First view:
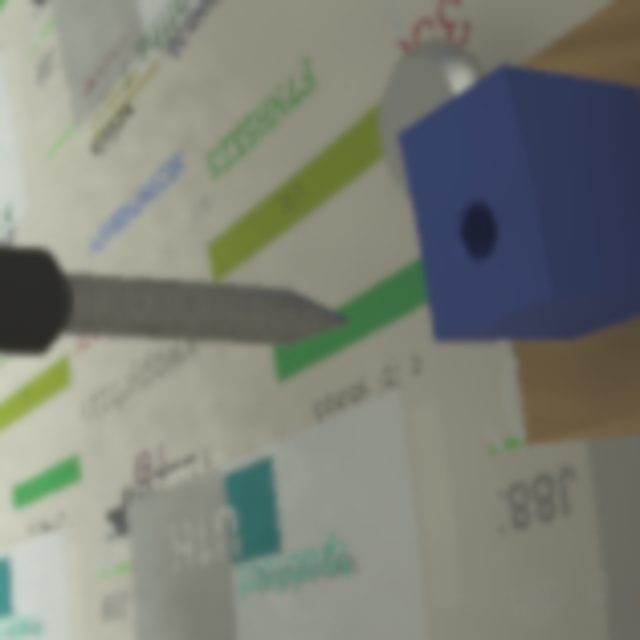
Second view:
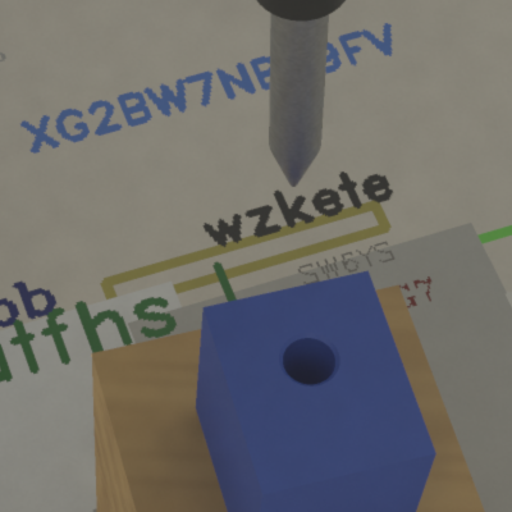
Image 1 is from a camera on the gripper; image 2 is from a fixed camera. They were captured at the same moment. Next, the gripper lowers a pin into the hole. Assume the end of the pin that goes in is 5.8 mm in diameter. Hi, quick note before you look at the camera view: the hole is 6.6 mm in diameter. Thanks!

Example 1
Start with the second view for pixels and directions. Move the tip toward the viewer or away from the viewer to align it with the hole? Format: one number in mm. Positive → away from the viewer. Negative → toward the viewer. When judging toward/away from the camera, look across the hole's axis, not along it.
-9
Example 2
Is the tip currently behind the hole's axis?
Yes
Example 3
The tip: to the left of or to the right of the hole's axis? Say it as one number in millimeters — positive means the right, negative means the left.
-5
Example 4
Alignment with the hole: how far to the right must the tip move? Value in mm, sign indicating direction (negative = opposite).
+5
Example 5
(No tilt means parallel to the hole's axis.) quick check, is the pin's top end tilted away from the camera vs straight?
no
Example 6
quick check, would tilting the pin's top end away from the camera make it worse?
no
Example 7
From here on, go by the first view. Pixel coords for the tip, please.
(345, 320)
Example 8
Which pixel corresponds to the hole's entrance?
(475, 231)
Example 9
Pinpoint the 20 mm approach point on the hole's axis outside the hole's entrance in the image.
(352, 225)
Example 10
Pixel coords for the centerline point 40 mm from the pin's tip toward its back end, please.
(20, 301)
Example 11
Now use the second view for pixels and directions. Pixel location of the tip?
(293, 183)
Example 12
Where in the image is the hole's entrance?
(309, 359)
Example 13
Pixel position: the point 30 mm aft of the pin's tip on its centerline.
(299, 28)
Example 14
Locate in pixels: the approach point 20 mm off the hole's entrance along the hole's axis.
(324, 275)
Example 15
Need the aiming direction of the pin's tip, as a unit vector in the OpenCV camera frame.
[0.04, 0.44, 0.90]
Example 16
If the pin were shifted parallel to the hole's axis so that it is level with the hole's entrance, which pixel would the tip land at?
(278, 289)
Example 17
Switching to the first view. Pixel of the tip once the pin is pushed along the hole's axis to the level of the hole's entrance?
(495, 320)
